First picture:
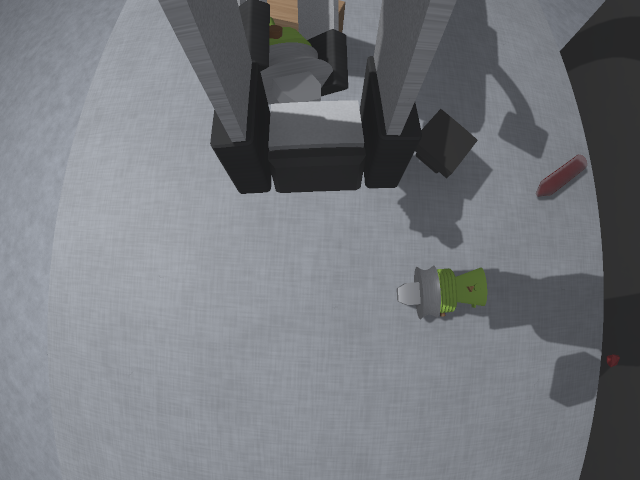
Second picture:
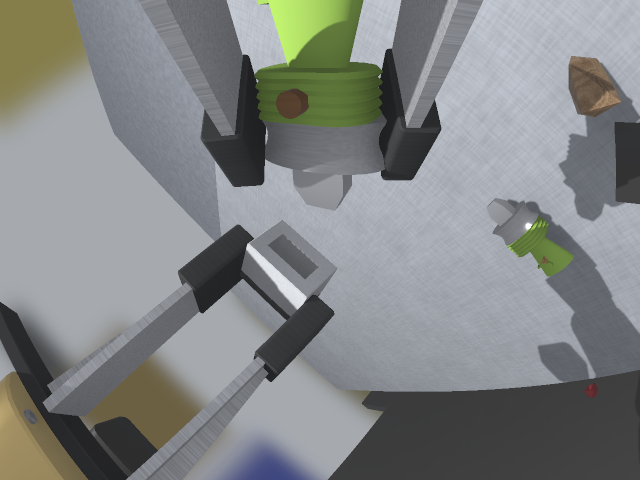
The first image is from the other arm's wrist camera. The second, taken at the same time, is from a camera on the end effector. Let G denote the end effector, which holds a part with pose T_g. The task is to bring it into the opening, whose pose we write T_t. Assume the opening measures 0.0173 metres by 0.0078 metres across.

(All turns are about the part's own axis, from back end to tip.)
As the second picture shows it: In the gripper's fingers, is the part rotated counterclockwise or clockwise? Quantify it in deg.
clockwise, 27 degrees

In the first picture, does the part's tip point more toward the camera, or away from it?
toward
